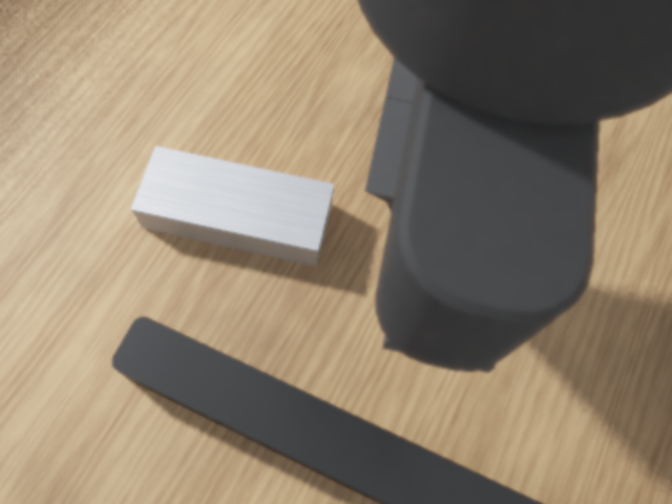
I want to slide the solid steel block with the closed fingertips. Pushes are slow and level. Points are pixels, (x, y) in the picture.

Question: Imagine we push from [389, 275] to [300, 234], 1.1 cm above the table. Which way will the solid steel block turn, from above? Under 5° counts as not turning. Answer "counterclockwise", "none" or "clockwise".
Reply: none
